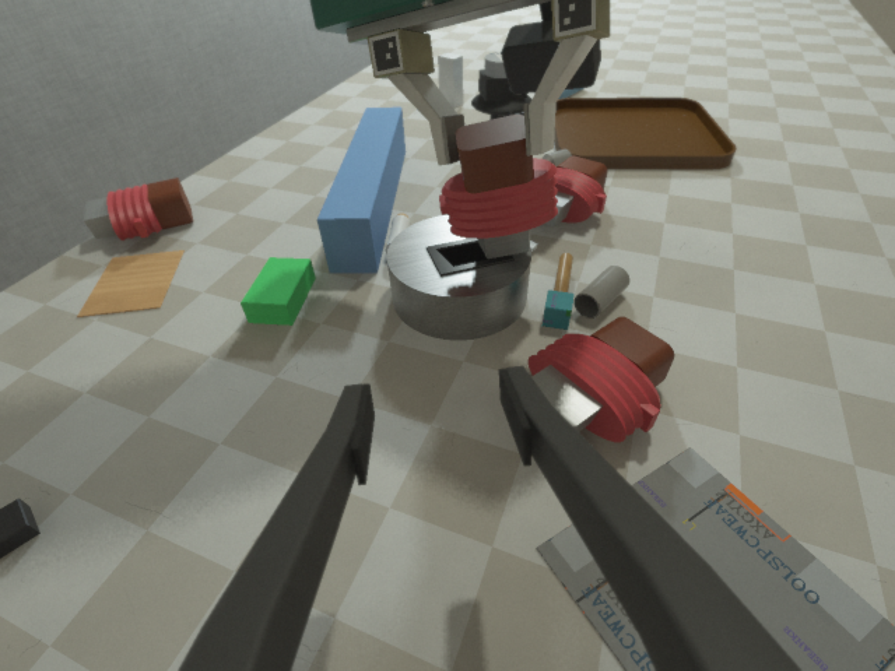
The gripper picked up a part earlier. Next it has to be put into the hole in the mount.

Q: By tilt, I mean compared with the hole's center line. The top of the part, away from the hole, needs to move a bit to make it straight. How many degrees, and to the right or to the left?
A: 9° to the right
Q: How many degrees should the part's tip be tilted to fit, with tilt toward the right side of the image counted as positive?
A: -9°
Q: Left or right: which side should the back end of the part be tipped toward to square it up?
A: Right
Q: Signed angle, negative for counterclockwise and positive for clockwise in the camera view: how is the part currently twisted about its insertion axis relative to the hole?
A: 15°
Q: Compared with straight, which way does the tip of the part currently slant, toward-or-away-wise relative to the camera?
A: Away from the camera
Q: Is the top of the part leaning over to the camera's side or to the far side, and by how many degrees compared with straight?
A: To the camera's side, 4 degrees.
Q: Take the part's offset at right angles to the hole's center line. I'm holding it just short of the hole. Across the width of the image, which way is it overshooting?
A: To the right.
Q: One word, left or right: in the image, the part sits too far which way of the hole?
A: right
